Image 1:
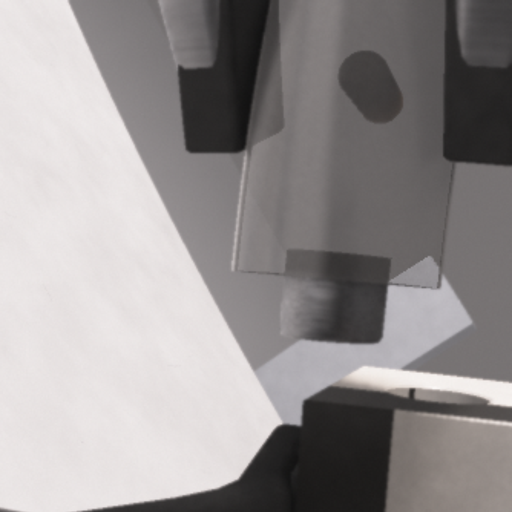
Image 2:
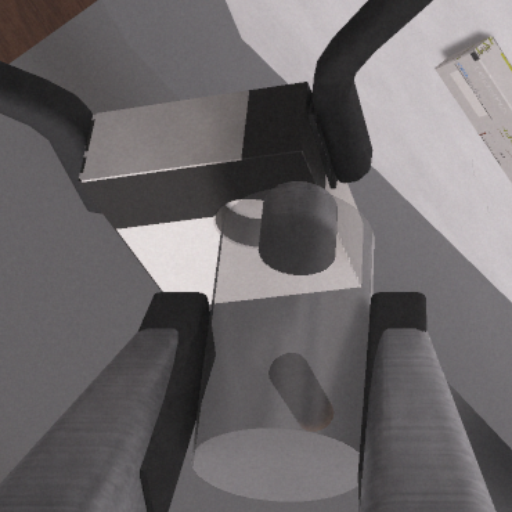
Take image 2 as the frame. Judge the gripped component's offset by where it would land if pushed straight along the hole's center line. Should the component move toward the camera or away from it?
away

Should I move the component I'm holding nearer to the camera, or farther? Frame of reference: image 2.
I should move it farther.

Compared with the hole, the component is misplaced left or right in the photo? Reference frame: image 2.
Right

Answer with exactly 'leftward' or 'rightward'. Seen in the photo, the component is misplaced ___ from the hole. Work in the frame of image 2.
rightward
